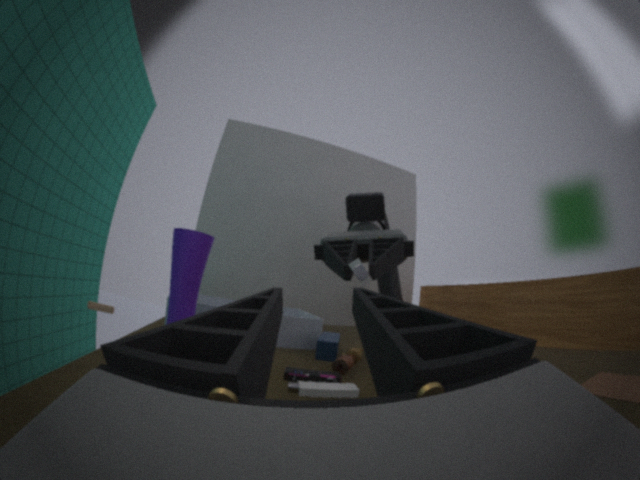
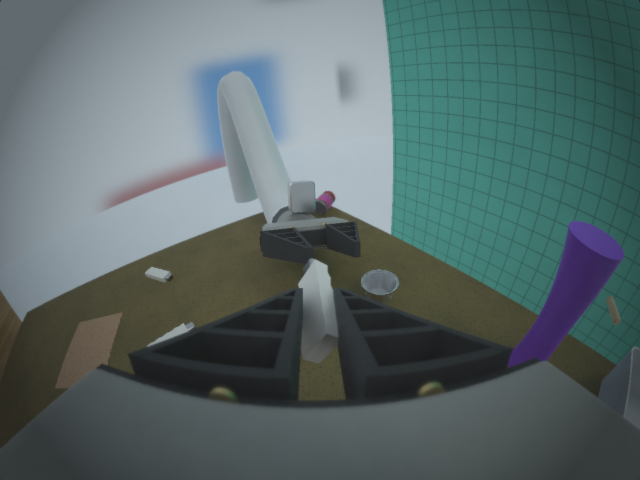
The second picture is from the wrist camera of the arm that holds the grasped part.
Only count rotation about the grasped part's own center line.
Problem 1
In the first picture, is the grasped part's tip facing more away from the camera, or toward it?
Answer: Toward

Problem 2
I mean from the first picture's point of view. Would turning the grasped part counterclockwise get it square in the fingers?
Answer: No

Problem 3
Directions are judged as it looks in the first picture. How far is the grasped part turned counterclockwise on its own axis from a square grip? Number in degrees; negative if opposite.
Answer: +31

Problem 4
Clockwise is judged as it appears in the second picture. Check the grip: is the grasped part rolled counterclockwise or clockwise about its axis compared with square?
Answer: Clockwise

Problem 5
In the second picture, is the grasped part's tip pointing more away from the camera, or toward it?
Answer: Away
